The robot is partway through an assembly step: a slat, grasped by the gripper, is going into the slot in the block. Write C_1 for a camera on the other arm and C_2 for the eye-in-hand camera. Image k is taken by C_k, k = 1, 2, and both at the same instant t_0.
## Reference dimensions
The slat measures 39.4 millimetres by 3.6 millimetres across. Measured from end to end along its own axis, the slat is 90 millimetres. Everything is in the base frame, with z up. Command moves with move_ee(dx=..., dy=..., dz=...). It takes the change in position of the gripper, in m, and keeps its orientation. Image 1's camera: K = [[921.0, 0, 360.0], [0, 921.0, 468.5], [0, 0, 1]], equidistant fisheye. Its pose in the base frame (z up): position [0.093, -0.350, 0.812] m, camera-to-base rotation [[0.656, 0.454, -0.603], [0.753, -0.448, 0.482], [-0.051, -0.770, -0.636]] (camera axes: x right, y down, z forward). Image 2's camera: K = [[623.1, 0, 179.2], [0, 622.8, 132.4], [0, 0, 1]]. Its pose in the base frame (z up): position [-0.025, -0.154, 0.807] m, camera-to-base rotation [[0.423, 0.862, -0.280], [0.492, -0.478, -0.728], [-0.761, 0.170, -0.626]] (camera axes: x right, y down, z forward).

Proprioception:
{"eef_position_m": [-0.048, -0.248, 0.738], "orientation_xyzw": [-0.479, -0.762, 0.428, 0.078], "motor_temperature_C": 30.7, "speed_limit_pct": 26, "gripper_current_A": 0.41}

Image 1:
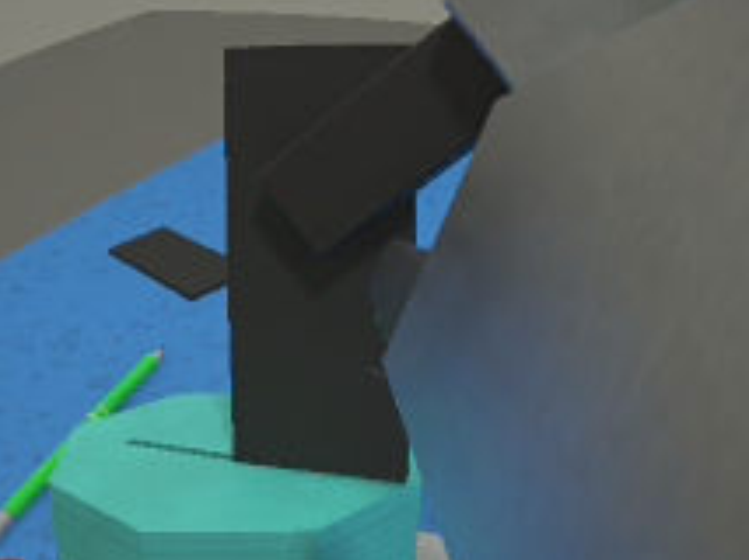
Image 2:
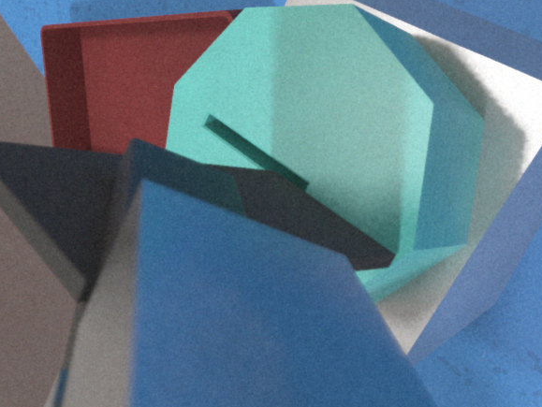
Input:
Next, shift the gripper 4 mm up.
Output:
move_ee(dx=0.000, dy=0.000, dz=0.004)
